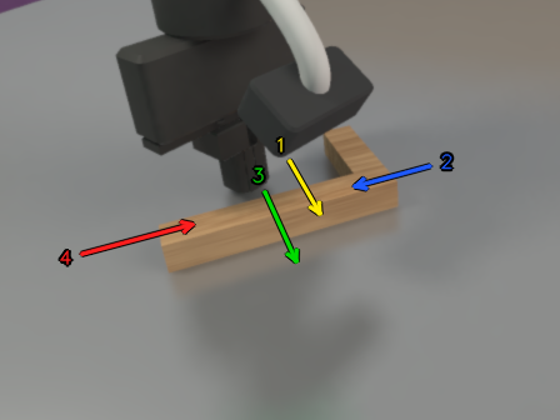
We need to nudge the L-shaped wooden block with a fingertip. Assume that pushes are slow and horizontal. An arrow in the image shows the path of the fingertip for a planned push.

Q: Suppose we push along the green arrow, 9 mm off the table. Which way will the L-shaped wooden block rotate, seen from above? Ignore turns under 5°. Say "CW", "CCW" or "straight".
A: CCW
